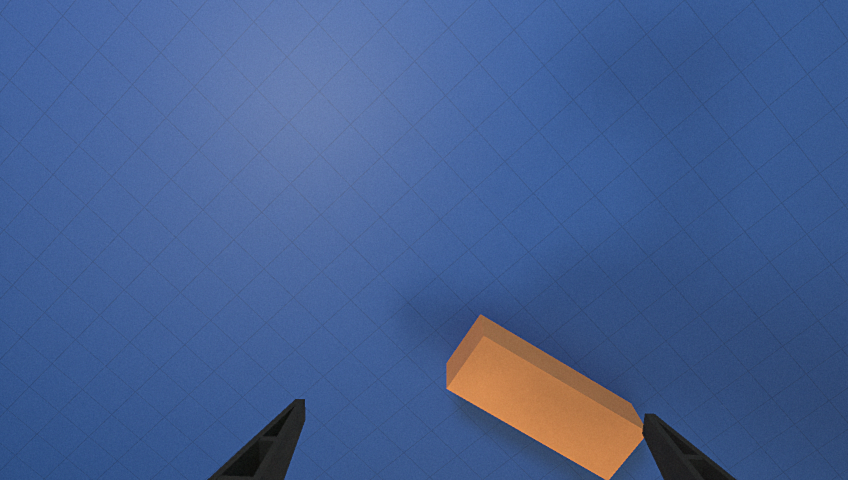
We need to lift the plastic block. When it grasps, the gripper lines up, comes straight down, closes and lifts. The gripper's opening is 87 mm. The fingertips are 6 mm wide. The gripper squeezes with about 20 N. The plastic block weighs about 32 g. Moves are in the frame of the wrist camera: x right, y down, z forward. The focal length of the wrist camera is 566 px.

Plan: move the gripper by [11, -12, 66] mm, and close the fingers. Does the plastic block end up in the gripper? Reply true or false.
false

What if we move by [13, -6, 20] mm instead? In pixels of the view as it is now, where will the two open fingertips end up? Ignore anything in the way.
[361, 367] and [660, 379]

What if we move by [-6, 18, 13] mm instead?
[293, 458] and [604, 472]

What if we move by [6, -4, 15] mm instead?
[337, 377] and [644, 390]
